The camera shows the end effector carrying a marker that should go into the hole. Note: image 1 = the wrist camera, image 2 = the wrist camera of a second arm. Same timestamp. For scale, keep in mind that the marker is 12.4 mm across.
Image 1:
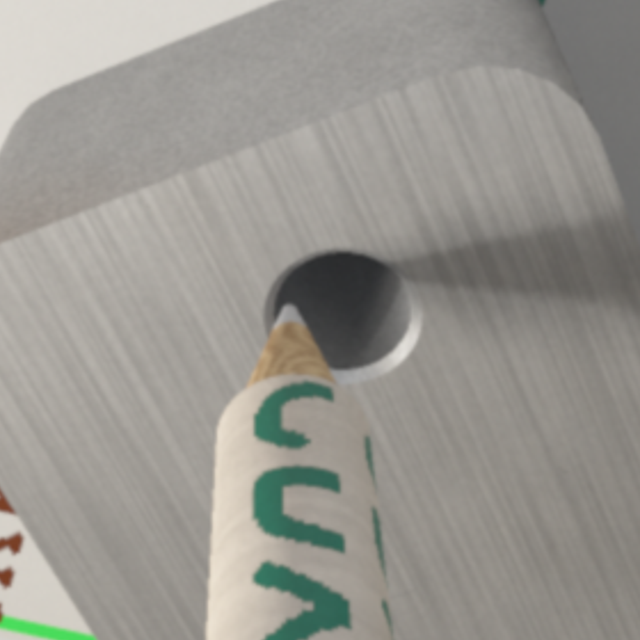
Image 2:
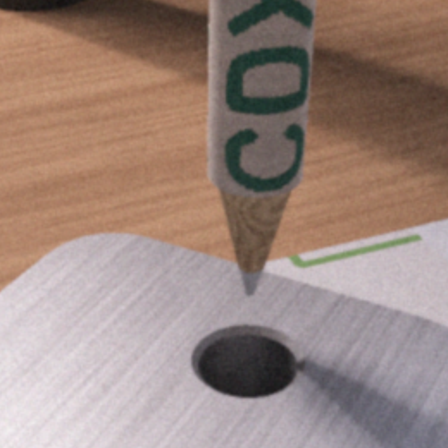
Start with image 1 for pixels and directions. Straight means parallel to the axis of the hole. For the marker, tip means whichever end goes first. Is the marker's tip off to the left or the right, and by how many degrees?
The left, 2°
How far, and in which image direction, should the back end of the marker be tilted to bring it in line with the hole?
2° to the left
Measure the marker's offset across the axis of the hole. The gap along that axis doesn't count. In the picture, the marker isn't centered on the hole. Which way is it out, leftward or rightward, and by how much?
Leftward, 5.2 mm
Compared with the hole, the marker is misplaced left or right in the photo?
Left
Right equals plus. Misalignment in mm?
-5.2 mm
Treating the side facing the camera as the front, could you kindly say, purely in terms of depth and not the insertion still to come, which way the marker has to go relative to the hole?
Toward the back
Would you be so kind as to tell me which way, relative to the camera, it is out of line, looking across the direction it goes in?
Toward the camera
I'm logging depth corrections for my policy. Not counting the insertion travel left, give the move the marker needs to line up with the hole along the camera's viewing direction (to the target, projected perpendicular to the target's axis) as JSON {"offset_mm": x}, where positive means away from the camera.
{"offset_mm": 4.7}
